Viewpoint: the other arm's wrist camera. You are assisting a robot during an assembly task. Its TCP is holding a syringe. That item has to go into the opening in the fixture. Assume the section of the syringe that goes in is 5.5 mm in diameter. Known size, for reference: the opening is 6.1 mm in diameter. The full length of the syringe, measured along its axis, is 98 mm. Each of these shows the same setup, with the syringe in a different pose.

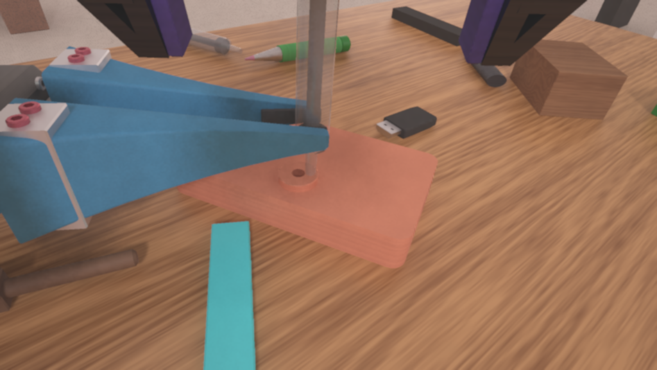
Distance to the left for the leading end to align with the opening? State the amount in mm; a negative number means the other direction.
+5.5

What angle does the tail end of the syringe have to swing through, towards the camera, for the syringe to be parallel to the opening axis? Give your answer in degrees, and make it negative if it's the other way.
0

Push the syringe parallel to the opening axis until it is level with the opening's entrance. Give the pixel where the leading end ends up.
[310, 177]

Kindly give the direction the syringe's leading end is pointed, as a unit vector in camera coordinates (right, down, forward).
[-0.06, 0.77, 0.63]

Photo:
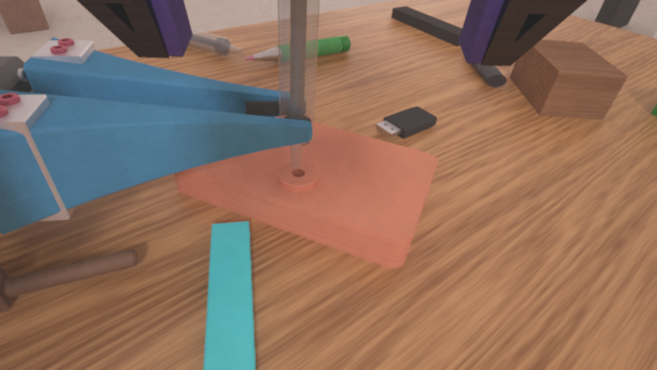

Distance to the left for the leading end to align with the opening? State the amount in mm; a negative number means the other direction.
-1.1

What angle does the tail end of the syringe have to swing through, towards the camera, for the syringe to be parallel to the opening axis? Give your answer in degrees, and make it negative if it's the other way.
-1

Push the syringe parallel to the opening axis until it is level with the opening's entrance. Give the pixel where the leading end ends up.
[295, 173]

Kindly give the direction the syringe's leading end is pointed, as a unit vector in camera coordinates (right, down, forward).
[-0.07, 0.76, 0.65]

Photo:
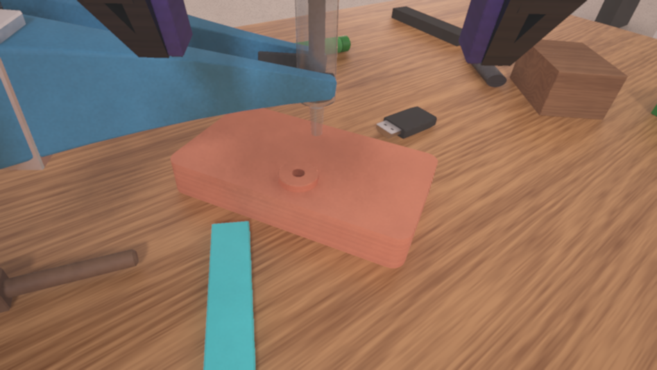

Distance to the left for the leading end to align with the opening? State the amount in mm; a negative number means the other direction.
+7.2

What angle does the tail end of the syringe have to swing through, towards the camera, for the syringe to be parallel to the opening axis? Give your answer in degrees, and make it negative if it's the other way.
0

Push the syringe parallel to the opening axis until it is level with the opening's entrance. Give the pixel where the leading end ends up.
[313, 185]

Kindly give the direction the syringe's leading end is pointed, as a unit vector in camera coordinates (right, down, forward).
[-0.02, 0.77, 0.63]
